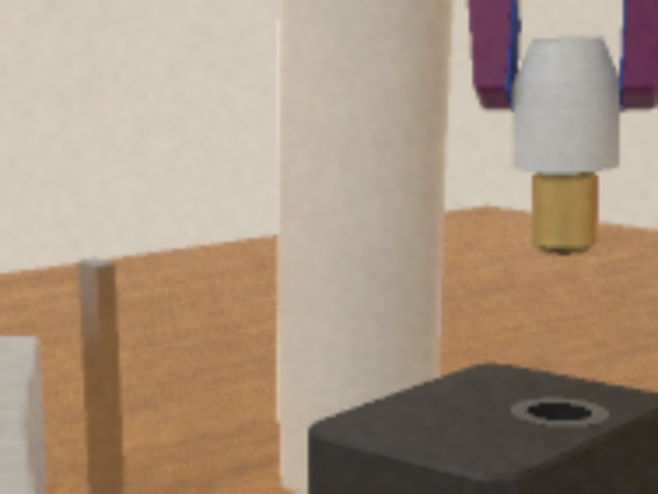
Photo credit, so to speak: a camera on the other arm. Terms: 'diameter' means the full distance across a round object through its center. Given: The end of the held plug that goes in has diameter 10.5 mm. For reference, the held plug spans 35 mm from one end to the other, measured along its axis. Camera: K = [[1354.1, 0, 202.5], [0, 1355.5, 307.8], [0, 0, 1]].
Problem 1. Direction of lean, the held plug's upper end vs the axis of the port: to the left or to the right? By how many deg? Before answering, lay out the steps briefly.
Bottom at (564, 251)
30 mm back along its center line: (566, 67)
If it were straight, that would be at (569, 67)
The difference has a component of 3.0 px to the left
At about 6.43 px/mm, that's 3.0 / 6.43 = 0.5 mm
Its upper end leans asin(0.5 / 30) = 1° that way, so its bottom points to the right
=> left, 1°
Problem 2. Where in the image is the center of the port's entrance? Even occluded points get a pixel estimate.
(559, 411)
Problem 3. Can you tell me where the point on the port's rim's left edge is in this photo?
(526, 410)
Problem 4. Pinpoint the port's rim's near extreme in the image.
(559, 421)
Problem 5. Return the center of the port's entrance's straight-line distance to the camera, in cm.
23.8 cm
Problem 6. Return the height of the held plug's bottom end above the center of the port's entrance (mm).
27.3 mm
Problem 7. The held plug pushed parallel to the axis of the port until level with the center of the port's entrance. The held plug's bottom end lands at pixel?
(559, 409)
